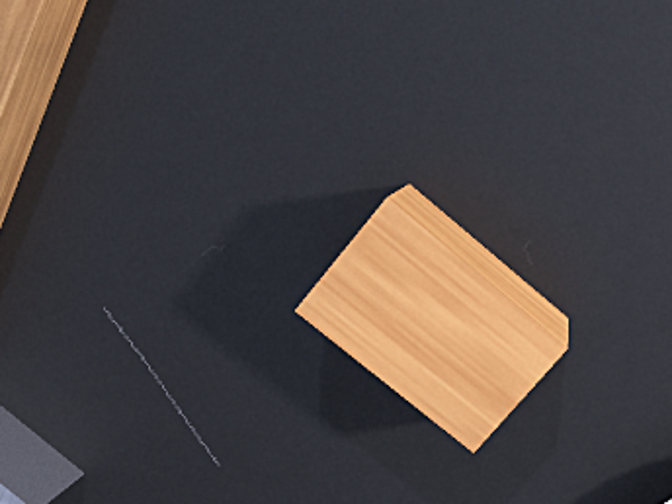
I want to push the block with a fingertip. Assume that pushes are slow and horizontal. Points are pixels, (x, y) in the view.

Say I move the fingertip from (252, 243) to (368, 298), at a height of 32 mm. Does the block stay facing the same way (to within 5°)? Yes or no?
Yes
